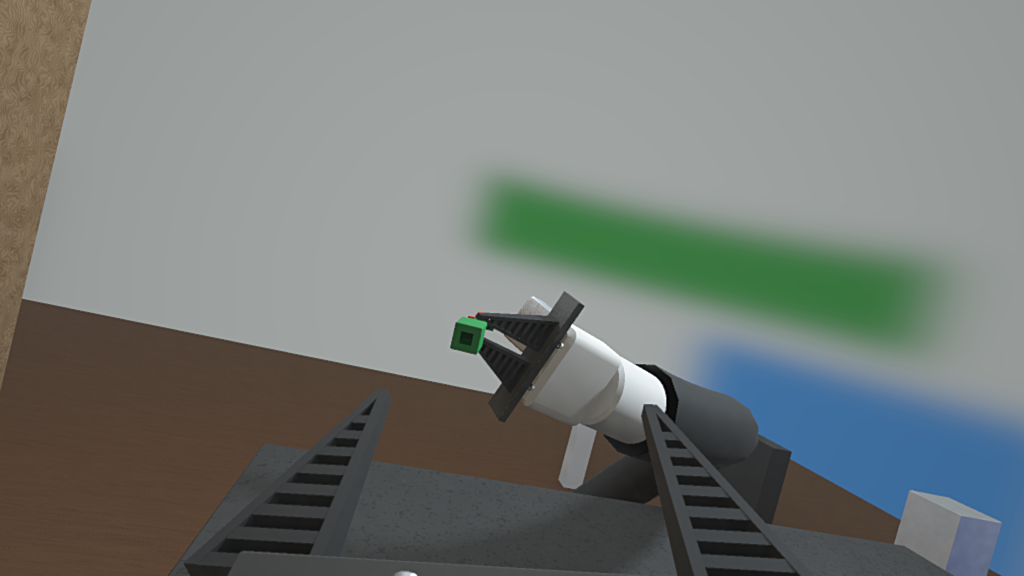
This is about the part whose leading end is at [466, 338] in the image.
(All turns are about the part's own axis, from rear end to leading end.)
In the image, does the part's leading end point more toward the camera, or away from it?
toward
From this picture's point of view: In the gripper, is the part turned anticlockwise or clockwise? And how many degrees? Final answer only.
anticlockwise, 21°
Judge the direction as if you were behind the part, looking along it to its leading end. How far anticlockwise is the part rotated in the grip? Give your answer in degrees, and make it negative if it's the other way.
-21
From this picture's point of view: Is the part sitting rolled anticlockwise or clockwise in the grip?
anticlockwise
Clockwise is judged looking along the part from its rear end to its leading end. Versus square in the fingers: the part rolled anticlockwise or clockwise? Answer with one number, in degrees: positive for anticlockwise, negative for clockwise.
-21
